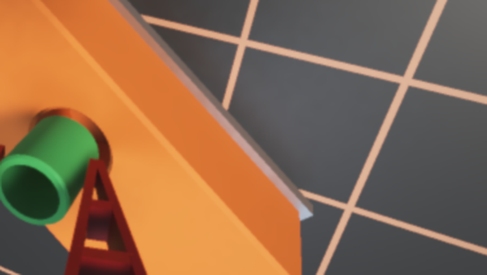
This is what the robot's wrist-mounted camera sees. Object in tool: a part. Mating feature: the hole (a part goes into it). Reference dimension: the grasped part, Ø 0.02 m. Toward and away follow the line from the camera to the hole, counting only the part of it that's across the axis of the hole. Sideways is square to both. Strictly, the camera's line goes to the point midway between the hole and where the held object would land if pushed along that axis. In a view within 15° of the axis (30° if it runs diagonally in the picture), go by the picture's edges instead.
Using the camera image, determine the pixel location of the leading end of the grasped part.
(64, 147)
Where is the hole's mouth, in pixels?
(68, 149)
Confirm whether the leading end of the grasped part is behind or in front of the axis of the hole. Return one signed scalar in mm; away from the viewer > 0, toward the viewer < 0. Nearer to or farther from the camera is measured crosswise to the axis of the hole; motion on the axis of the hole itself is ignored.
-1.8
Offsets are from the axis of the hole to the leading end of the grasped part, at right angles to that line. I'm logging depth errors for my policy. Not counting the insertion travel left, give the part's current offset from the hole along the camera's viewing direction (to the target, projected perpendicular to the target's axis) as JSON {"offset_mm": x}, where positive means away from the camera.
{"offset_mm": -1.8}
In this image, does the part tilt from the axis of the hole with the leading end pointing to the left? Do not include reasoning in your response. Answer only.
yes
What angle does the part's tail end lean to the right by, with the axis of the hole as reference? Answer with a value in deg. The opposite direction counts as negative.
3
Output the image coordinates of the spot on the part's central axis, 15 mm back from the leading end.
(37, 182)
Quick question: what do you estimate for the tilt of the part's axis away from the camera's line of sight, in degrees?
43°
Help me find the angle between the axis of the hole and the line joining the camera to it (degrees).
44°
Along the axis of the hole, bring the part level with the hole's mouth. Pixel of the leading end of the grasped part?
(68, 143)
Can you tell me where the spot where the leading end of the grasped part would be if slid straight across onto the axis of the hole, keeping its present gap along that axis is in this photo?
(64, 154)
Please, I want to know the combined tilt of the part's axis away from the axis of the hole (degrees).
3°
